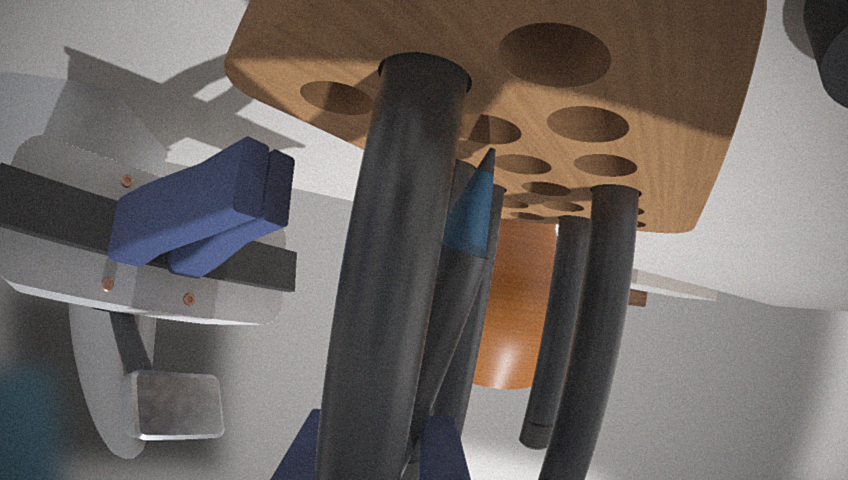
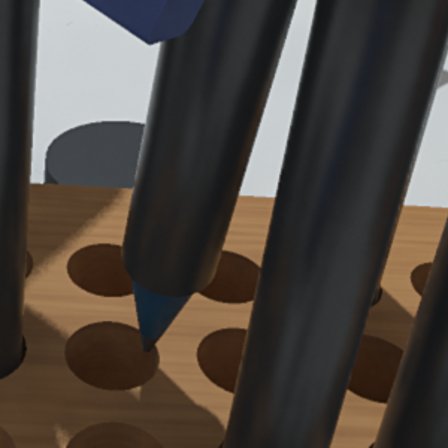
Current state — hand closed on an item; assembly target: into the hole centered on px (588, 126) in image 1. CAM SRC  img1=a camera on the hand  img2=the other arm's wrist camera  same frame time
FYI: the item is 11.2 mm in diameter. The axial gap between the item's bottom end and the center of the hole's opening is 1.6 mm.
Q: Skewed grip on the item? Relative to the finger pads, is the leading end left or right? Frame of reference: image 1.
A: Right
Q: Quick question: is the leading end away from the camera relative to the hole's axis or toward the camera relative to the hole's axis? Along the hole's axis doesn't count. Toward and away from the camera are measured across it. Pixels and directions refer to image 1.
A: Away
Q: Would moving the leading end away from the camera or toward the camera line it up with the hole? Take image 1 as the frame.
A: Toward
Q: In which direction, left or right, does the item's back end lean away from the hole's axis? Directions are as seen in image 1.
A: Left
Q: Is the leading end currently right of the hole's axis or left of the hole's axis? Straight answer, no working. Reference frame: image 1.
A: Left
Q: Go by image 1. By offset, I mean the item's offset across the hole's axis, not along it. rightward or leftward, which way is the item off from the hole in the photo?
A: leftward
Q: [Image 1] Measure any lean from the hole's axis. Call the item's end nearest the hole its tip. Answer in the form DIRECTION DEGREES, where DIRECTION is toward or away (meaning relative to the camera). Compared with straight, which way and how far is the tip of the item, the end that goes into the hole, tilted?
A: toward 5.8
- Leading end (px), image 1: (492, 148)
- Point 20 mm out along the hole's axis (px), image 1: (576, 262)
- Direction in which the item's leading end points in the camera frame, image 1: [0.33, -0.94, -0.07]
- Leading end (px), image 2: (146, 348)
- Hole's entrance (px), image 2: (108, 269)
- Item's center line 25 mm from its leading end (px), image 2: (178, 219)
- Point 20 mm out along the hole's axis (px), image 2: (121, 153)
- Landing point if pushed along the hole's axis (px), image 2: (145, 357)
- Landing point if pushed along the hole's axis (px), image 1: (493, 140)
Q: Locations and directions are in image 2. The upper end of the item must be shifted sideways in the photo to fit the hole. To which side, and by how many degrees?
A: Left, 2.9°
